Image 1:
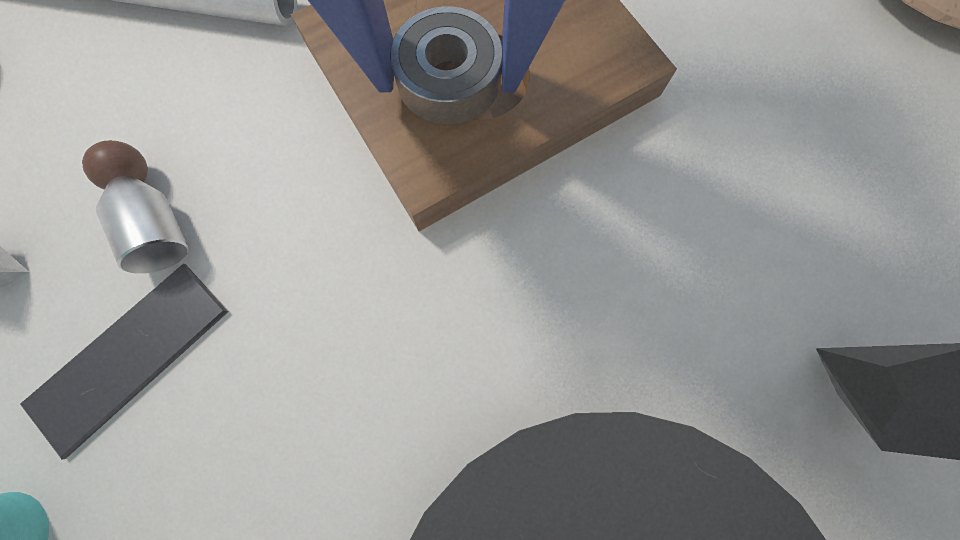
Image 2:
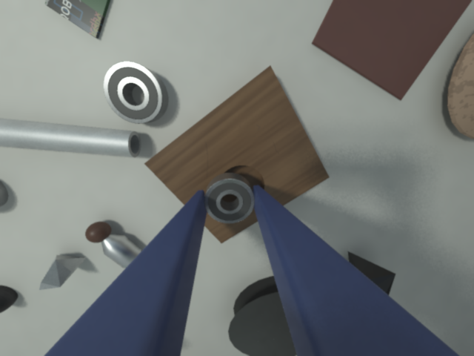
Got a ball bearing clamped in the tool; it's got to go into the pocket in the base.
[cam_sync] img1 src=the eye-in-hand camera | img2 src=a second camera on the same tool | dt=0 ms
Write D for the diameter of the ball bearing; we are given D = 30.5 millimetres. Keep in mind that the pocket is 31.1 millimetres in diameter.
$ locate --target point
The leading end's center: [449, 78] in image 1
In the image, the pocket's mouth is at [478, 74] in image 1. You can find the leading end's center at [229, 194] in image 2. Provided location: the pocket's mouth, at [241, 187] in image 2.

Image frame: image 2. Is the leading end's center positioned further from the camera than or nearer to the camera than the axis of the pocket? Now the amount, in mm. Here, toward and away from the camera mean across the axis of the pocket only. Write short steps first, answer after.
Image 2: leading end at [229, 194], pocket at [241, 187]
Image 1: leading end at [449, 78], pocket at [478, 74]
Let g be the gap along the axis, d the offset away from image 2's camera, and s the offset to the right in image 2
s ≈ -8.5 mm
In image 2 it looks 2.8 mm out along the axis: 0.42 g + 0.9 d + 0.08 s = 2.8
In image 1 it looks -1.0 mm out along the axis: 0.61 g - 0.79 d + 0.02 s = -1.0
Solving: g = 2.3 mm, d = 2.8 mm
=> further, 2.8 mm
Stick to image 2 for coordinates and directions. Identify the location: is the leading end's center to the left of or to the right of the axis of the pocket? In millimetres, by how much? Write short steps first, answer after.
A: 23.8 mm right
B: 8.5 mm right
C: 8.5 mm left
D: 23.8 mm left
Leading end at [229, 194], pocket at [241, 187]
Gap along the axis ≈ 2.3 mm
Pushed straight in, it lands at [229, 192]
Its miss has a component of 12.8 px to the left
Scale that way ≈ 1.5 px/mm
Offset = 12.8 / 1.5 = 8.5 mm
=> C
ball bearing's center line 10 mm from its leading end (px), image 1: [446, 53]
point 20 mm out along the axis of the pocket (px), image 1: [477, 22]
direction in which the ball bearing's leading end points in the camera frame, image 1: [0.00, 0.26, 0.97]
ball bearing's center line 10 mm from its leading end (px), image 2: [229, 201]
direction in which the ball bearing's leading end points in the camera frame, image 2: [-0.06, -0.36, 0.93]
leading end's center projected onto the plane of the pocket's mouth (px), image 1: [449, 83]
